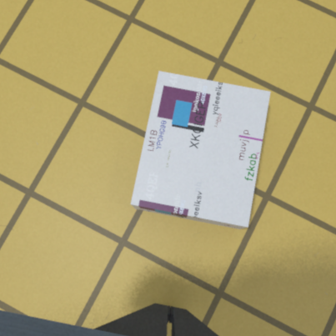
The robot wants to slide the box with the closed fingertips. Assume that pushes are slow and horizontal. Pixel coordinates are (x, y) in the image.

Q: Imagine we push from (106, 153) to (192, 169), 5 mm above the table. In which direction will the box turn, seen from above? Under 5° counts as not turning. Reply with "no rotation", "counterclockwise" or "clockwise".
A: counterclockwise
